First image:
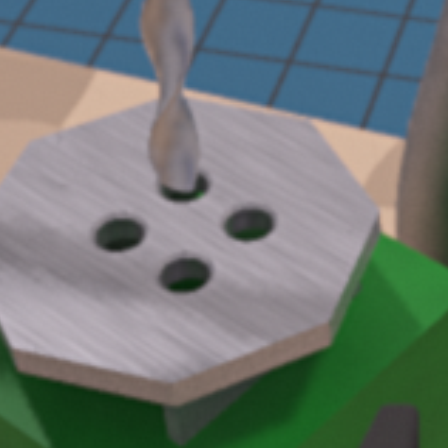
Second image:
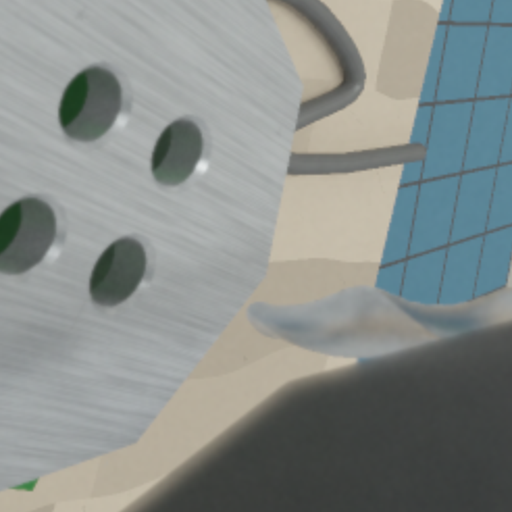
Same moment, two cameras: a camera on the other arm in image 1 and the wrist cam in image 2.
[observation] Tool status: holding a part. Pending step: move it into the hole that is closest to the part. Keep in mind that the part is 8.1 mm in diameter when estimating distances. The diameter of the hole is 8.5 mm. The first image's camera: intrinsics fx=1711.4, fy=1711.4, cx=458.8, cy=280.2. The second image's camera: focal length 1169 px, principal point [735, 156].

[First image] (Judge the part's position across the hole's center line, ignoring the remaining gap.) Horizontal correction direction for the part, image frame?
left
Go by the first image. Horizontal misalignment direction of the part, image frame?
right
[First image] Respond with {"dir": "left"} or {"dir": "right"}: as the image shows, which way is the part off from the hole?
{"dir": "right"}
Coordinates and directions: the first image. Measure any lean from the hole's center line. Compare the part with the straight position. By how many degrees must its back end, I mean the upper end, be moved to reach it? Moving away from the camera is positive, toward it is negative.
-16°
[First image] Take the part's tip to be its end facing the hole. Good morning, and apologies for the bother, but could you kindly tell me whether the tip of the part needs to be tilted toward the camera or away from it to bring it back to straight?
Away
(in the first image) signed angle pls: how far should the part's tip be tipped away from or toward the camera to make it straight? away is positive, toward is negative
+16°
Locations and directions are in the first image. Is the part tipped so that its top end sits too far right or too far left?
right
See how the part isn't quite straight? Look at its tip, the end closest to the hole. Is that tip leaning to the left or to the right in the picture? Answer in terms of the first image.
Left
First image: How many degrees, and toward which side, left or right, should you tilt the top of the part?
5 degrees, left
